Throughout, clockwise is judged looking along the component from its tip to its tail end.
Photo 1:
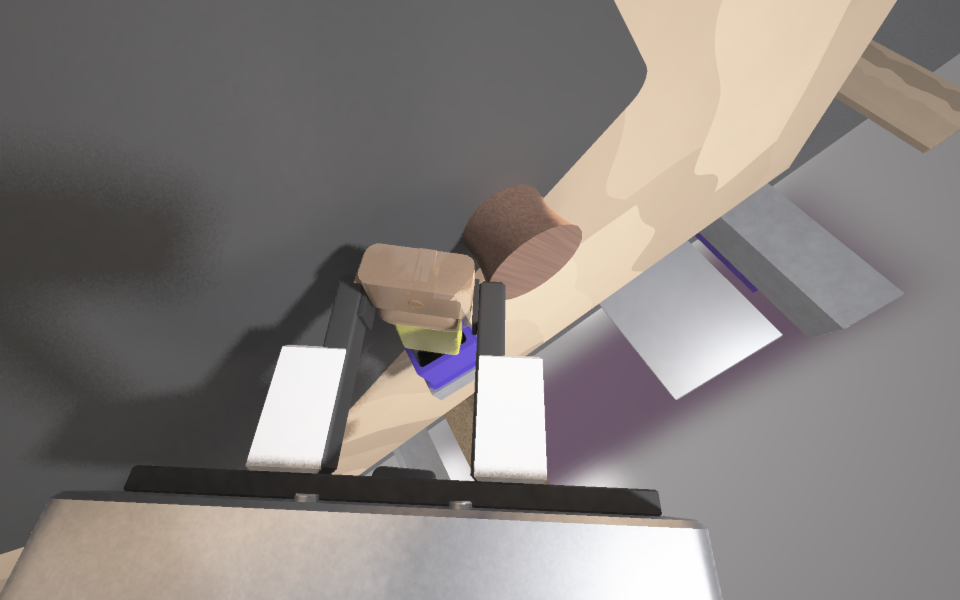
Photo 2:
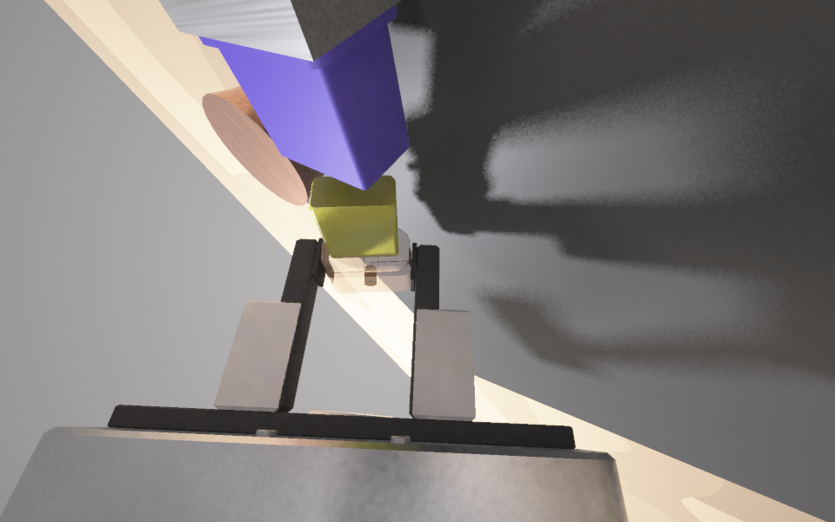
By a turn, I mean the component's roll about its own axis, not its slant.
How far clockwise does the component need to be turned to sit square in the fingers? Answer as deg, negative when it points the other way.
5.6
